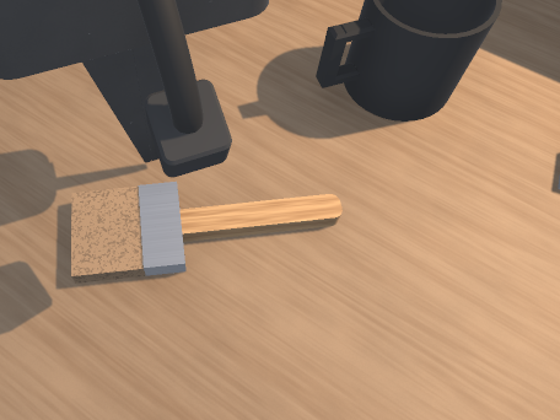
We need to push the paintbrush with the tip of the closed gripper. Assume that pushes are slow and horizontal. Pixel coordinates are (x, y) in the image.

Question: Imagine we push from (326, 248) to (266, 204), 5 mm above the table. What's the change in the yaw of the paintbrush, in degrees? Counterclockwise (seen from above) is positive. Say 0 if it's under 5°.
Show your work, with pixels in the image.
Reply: In the image, it goes mostly left.
The center of mass is at (174, 226).
The push's line passes above the center of mass.
Pushing left, above the center of mass, turns it counterclockwise.
Answer: 12
